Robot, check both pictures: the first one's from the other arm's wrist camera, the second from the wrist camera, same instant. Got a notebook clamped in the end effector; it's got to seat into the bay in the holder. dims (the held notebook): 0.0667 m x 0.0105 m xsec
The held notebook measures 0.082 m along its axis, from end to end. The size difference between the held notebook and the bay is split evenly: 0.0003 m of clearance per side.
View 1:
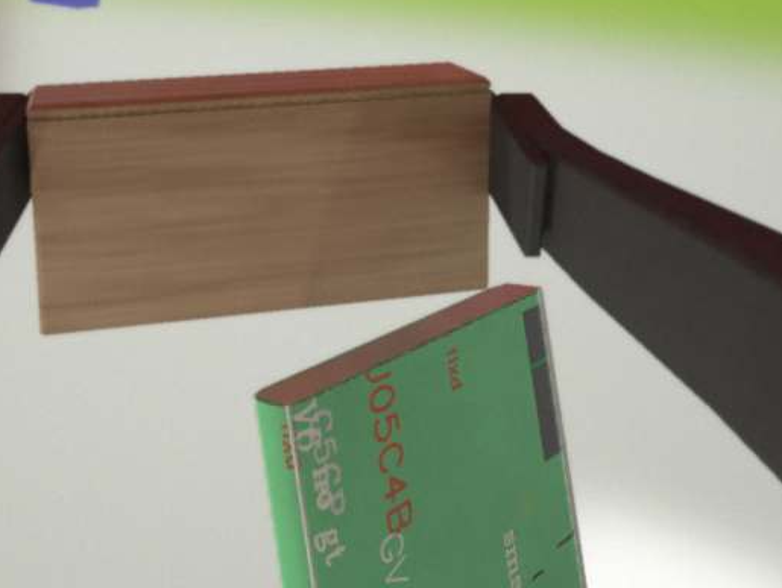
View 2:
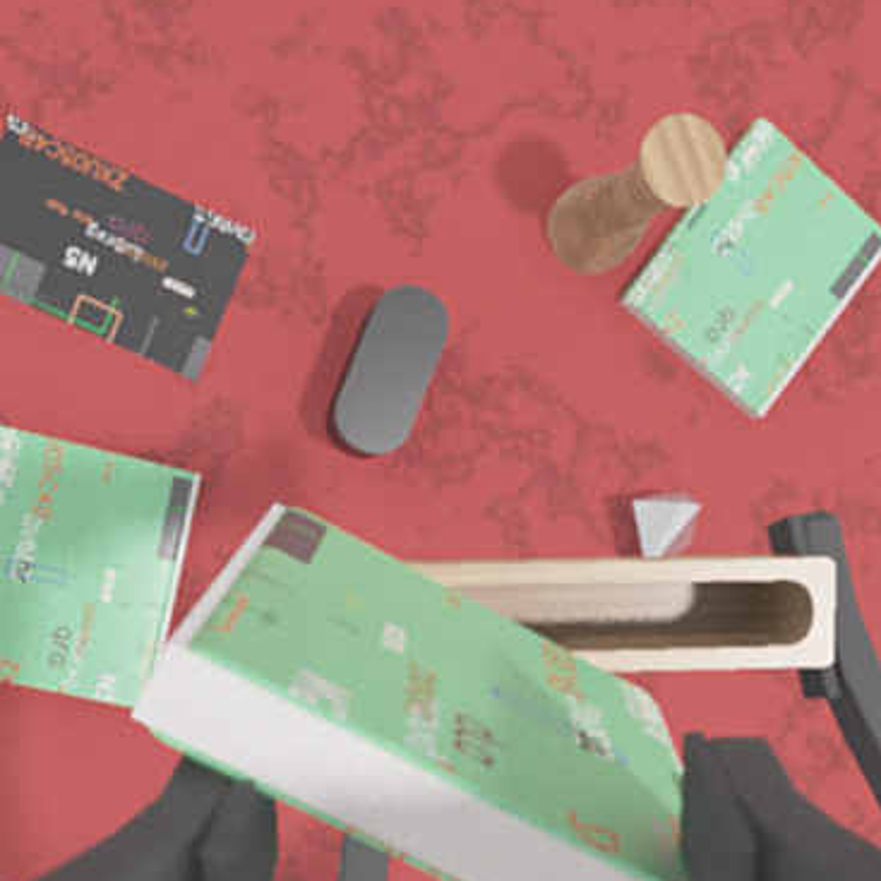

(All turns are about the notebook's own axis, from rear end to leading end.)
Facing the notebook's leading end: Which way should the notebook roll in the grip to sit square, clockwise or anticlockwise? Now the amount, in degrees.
29° clockwise
